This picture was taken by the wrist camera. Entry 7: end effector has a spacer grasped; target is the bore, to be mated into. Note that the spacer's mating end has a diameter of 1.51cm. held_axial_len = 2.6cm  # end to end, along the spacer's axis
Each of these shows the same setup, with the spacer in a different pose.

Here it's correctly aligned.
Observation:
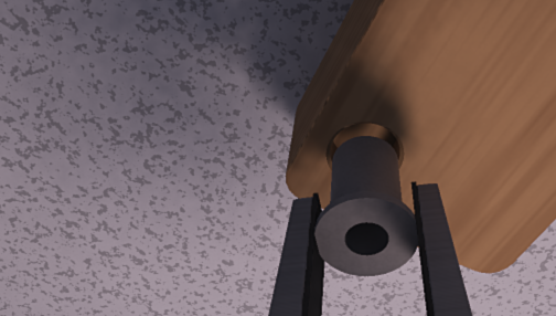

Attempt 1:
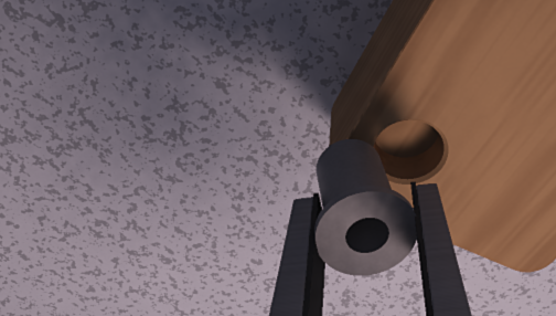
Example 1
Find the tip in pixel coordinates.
[348, 168]
